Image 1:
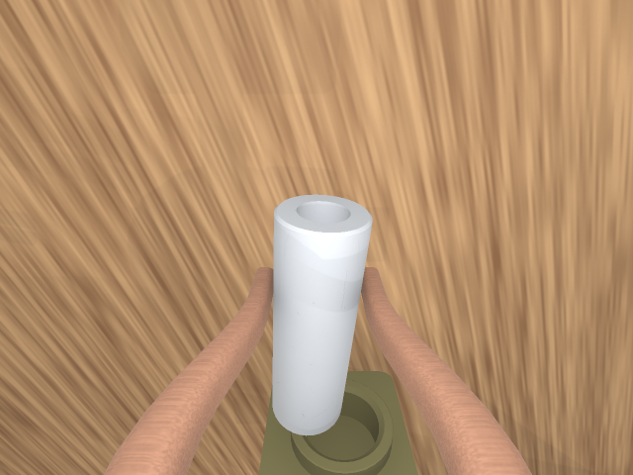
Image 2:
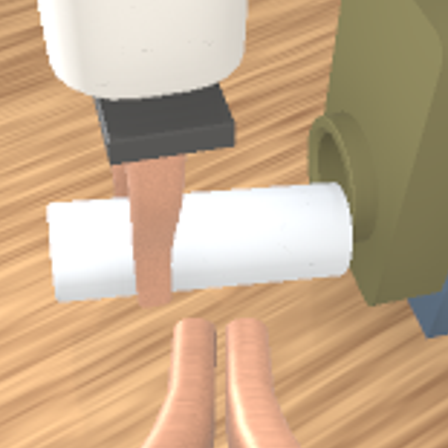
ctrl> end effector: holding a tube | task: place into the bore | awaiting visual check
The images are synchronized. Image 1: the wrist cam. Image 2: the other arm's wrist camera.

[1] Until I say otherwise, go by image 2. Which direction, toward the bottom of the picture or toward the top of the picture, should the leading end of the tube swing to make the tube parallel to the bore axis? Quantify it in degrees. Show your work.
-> Leading end at (335, 229)
50 mm back along its center line: (178, 242)
If it were straight, that would be at (180, 258)
The difference has a component of 16.7 px toward the top of the picture
At about 3.3 px/mm, that's 16.7 / 3.3 = 5.1 mm
Its tail end leans asin(5.1 / 50) = 6° that way, so its leading end points toward the bottom of the picture
=> Up, 6 degrees
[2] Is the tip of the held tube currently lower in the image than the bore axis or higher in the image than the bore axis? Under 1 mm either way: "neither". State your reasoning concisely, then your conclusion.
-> Leading end at (335, 229), bore at (328, 181)
Gap along the axis ≈ 1.6 mm
Pushed straight in, it lands at (340, 228)
Its miss has a component of 48.3 px toward the bottom of the picture
Scale that way ≈ 3.16 px/mm
Offset = 48.3 / 3.16 = 15.3 mm
=> Lower
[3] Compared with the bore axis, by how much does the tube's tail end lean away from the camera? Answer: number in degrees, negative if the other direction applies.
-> -1
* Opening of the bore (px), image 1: (341, 418)
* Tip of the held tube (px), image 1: (307, 401)
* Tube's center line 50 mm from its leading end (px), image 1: (315, 309)
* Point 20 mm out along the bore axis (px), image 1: (343, 382)
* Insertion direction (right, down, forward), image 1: [0.00, 0.91, 0.41]
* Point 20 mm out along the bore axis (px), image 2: (268, 192)
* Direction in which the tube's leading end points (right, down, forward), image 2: [0.98, -0.09, 0.18]
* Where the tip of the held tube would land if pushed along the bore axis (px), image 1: (307, 403)
